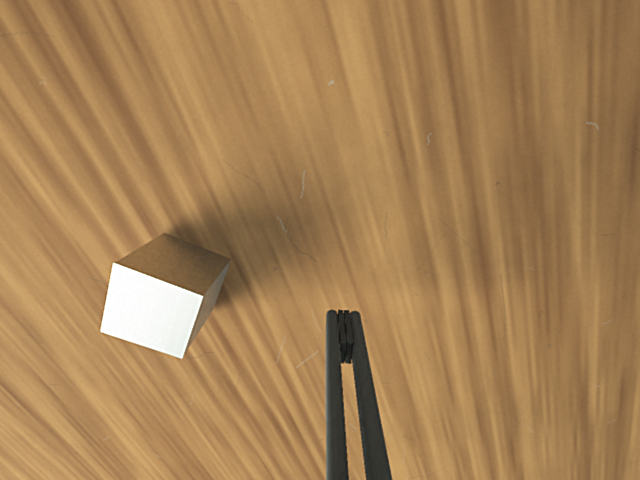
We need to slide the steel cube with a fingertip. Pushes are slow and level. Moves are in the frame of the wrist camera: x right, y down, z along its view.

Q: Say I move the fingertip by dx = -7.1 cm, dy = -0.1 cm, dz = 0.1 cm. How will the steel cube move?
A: It slides, and turns clockwise by about 45° (seen from above).

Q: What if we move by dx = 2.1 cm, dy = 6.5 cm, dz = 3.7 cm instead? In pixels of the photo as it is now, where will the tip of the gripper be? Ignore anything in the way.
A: (377, 422)

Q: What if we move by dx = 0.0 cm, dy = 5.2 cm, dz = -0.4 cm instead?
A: (343, 461)

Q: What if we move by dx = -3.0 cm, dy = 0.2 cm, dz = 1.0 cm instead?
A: (270, 317)
